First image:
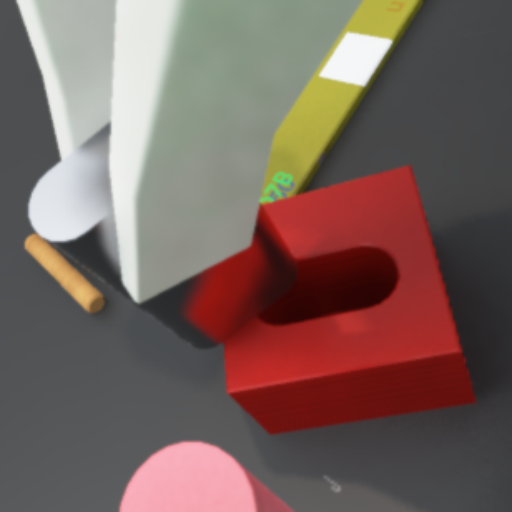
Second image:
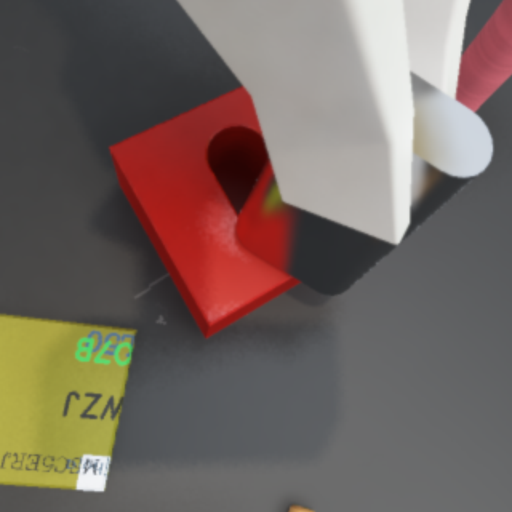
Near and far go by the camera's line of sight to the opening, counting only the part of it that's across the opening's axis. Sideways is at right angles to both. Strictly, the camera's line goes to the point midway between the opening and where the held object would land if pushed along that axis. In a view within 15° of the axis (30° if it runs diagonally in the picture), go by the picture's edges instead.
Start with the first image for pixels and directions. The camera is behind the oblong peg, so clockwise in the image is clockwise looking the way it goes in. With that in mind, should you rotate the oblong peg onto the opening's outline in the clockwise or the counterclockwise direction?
Rotate it in the clockwise direction.

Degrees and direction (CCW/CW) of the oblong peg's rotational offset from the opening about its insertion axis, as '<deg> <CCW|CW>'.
28 CCW

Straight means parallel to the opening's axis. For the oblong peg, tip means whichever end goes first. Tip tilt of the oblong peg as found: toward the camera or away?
As found, the tip is tilted 10° away from the camera.

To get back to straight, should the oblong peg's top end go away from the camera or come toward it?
Away

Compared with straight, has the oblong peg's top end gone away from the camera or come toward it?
Toward

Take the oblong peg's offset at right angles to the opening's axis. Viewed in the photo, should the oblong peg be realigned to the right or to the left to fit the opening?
Right

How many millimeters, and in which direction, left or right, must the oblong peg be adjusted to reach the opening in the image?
16 mm, right
